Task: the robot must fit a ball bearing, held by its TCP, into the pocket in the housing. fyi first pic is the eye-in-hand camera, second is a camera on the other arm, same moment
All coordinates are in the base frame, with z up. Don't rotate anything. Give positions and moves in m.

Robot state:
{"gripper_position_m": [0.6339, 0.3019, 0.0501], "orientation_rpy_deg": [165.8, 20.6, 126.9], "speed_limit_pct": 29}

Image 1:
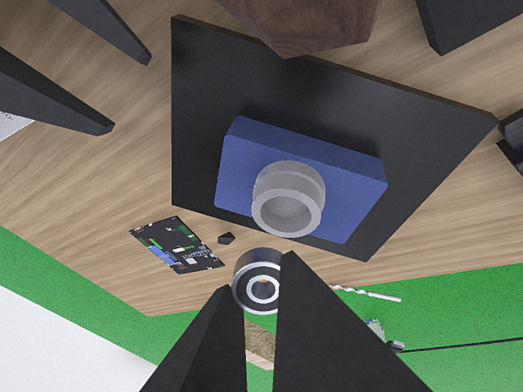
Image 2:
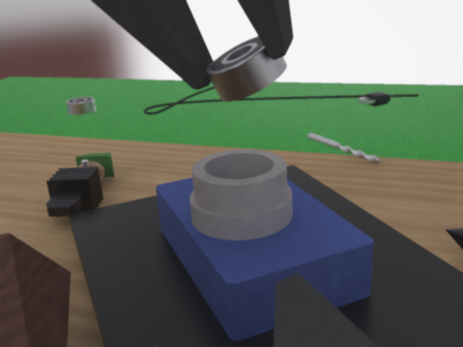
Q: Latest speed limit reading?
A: 29%

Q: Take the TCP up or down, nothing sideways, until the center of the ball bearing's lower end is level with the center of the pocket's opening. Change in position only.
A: [0.0000, 0.0000, -0.0350]
